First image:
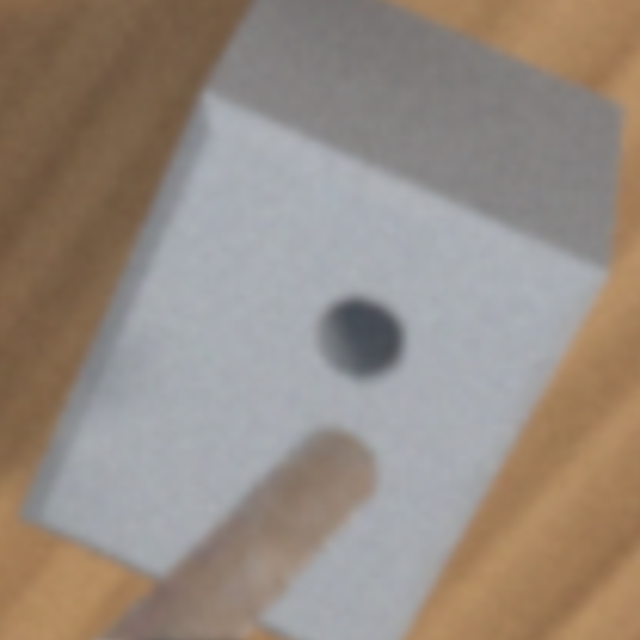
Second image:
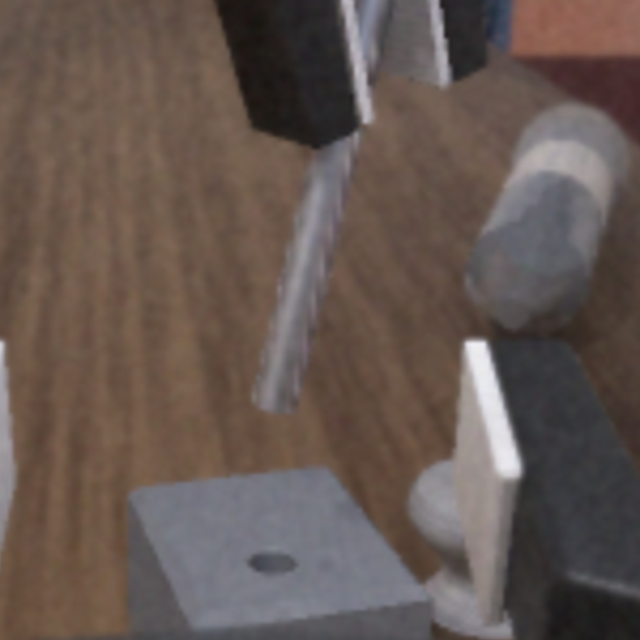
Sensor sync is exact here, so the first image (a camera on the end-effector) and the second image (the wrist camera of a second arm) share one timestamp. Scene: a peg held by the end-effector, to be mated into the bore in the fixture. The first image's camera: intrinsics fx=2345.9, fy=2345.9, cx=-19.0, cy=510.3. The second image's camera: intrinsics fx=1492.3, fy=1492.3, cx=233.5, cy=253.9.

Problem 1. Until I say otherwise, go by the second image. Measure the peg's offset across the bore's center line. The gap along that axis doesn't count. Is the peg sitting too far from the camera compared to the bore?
No

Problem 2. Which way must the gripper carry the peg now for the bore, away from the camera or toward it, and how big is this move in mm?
Away from the camera, 1.5 mm.

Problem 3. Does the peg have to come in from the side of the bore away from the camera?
No

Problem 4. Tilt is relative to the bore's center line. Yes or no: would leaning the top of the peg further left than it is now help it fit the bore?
yes

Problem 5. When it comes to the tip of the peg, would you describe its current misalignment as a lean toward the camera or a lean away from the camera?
Toward

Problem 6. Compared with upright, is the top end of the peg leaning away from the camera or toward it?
away
